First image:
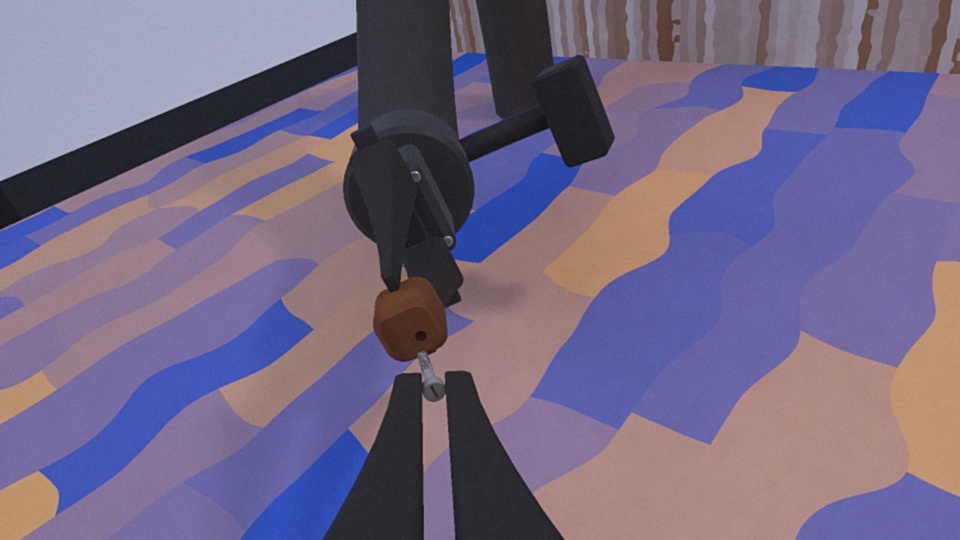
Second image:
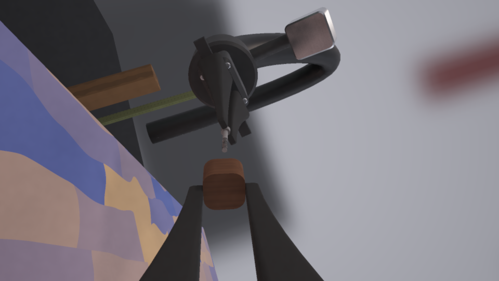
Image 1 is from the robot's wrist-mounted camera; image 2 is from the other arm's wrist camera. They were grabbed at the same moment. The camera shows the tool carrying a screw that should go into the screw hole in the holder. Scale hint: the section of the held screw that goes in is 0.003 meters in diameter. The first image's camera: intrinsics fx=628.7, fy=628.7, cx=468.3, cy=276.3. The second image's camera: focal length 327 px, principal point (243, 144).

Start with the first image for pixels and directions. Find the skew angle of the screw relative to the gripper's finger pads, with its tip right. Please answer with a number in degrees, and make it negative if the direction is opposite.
-8
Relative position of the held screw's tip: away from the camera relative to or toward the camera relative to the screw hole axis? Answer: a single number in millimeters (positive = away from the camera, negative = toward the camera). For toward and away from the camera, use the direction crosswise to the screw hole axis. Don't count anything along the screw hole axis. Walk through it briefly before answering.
The first image: tip at (422, 356), screw hole at (421, 336)
The second image: tip at (224, 150), screw hole at (219, 169)
Let g be the gap along the axis, d the offset away from the first image's camera, and s the offset to the right in the first image
s ≈ 0.3 mm
In the first image it looks 5.6 mm out along the axis: 0.5 g + 0.87 d = 5.6
In the second image it looks 10.8 mm out along the axis: 0.51 g - 0.37 d + 0.78 s = 10.8
Solving: g = 17.9 mm, d = -3.9 mm
Answer: -3.9
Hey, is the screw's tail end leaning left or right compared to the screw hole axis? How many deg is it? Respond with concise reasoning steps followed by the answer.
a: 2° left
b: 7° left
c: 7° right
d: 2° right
Tip at (422, 356)
20 mm back along its center line: (433, 389)
If it were straight, that would be at (424, 398)
The difference has a component of 9.7 px right
At about 4.06 px/mm, that's 9.7 / 4.06 = 2.4 mm
Its tail end leans asin(2.4 / 20) = 7° that way, so its tip points left
Answer: c
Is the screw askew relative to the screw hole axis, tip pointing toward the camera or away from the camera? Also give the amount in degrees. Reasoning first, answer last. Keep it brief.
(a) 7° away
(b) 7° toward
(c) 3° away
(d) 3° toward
If it were straight, the screw would be seen about 32° from end-on
It's seen about 25° from end-on
Its tail end leans 32 - 25 = 7° toward the camera, so its tip points away from the camera
Answer: a
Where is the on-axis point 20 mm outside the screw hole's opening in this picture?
(422, 372)
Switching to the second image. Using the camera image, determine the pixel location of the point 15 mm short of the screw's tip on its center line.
(225, 135)
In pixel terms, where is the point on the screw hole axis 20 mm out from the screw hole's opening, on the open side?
(218, 151)
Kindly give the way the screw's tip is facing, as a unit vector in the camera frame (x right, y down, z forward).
[0.02, 0.58, -0.82]
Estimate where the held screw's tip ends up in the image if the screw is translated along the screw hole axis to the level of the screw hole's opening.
(225, 166)
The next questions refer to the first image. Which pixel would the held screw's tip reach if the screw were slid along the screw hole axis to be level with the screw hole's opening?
(421, 325)
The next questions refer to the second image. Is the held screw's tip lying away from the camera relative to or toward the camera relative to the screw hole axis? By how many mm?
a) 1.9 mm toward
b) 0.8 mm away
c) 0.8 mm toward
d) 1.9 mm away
a
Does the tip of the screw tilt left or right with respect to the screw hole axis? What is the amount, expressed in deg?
4° left
